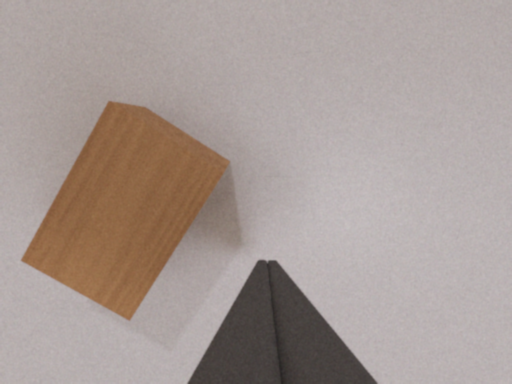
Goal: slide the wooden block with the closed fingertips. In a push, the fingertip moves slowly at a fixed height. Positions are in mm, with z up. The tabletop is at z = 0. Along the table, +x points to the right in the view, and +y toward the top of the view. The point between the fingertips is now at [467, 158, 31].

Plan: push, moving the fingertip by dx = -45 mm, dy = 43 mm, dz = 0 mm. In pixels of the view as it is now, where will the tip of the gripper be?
[152, 175]

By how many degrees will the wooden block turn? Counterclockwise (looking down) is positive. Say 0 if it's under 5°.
38

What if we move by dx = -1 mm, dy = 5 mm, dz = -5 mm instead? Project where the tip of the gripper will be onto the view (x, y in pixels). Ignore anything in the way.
[264, 259]
